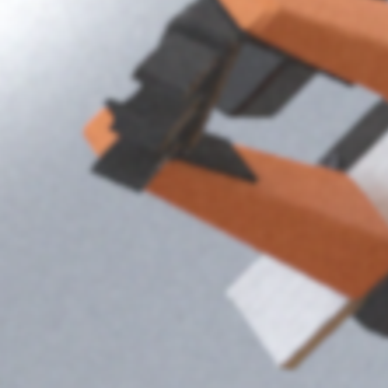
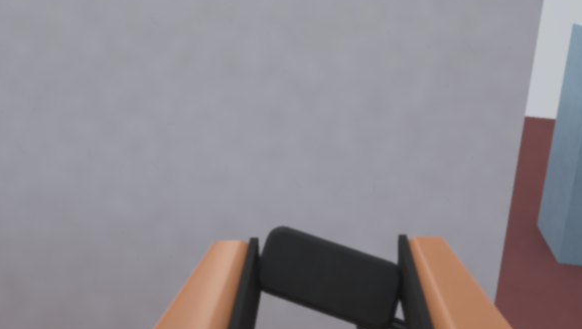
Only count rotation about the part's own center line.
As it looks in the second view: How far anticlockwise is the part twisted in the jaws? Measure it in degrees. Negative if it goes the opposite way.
-19
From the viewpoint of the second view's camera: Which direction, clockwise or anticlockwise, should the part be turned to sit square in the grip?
anticlockwise
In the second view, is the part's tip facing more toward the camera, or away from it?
away
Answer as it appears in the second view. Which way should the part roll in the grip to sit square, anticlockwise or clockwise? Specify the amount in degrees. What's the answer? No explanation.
anticlockwise, 19 deg
